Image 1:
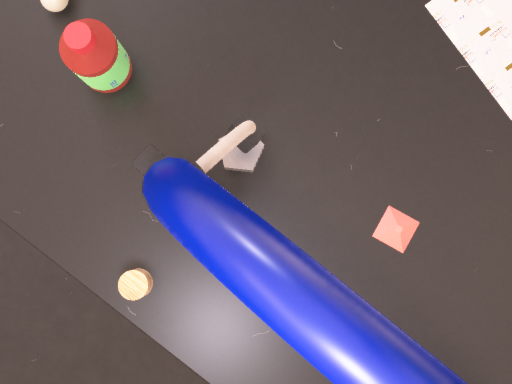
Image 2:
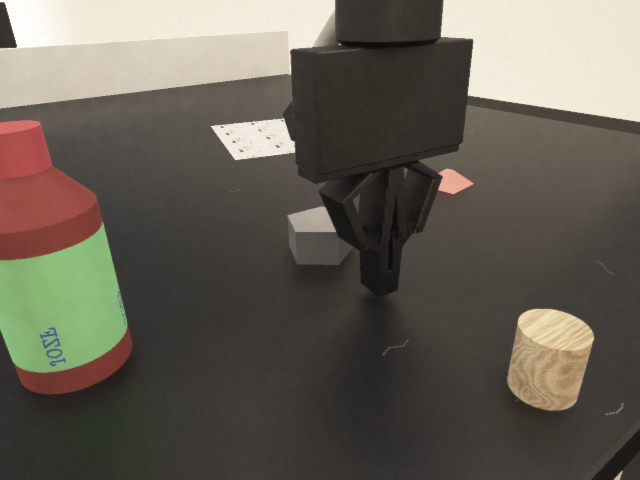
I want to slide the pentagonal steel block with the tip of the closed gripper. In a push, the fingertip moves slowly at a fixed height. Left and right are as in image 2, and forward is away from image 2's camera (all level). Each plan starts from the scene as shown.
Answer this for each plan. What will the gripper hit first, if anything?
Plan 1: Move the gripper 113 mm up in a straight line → Nothing
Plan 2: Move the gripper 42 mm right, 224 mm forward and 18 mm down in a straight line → The table
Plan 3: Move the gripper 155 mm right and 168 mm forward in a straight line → Nothing
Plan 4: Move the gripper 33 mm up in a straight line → Nothing
